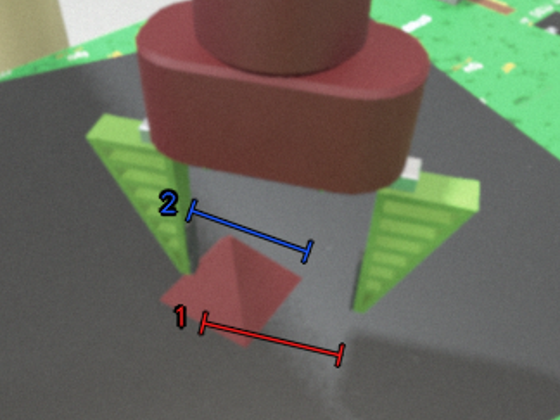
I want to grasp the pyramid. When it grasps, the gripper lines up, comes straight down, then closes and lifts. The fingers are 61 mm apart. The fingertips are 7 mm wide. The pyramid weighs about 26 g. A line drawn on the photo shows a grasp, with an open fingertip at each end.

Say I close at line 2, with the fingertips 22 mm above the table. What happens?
The fingers miss it, and close on air.
